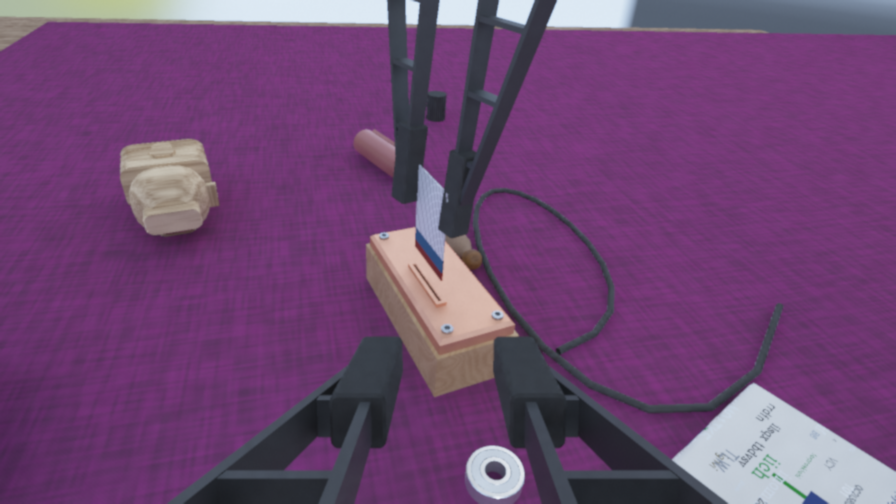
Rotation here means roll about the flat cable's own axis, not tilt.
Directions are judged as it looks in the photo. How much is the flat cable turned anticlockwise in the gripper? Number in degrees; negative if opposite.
-14
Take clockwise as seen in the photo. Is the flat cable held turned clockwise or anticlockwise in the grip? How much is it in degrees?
clockwise, 14°
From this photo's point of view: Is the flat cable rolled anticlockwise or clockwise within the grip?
clockwise
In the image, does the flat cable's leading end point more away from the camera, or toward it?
away
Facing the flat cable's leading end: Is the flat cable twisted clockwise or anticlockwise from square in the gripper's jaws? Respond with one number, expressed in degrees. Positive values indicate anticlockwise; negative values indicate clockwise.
14
